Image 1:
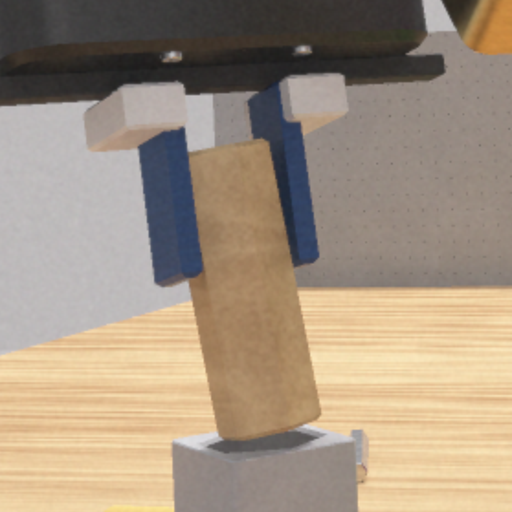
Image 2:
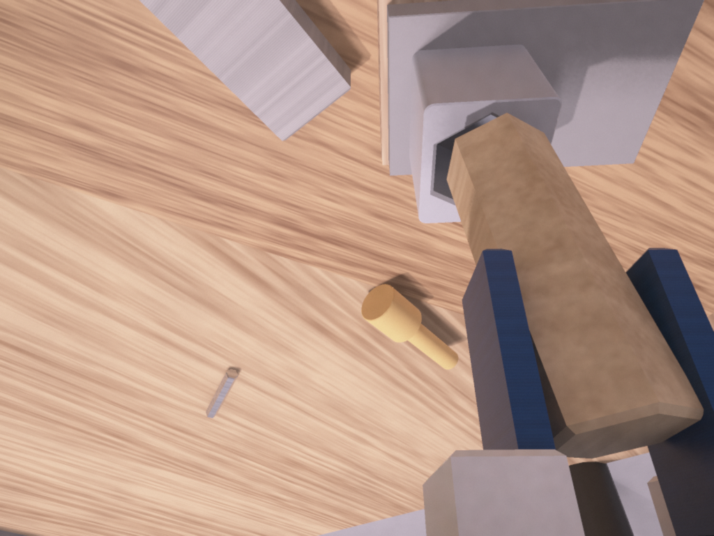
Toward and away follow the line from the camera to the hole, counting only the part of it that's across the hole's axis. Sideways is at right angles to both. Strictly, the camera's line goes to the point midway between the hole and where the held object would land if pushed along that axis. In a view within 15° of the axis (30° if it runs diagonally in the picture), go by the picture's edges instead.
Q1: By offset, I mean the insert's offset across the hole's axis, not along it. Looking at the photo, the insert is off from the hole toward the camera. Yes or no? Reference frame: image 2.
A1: Yes

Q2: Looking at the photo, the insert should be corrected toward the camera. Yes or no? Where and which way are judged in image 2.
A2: No

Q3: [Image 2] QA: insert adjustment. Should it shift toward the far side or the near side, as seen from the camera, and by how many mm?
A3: Far side, 6 mm

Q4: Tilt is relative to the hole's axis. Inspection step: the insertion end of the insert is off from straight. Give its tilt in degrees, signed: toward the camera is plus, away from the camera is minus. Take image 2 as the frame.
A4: 9°

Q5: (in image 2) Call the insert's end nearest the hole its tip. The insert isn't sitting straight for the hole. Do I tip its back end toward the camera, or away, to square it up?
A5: Toward

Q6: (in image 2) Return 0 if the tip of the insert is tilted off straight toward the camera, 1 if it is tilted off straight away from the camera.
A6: 0

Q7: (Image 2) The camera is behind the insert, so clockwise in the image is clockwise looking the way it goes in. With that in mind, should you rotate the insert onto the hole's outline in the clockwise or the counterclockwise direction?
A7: Rotate it in the counterclockwise direction.

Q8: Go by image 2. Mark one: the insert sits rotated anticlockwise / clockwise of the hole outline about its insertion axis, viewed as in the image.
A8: clockwise

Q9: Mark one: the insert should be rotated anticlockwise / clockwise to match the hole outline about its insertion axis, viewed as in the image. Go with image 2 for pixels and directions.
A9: anticlockwise

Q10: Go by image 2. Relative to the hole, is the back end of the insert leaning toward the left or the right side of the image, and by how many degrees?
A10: Toward the right side, 2 degrees

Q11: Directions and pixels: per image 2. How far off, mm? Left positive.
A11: -3 mm
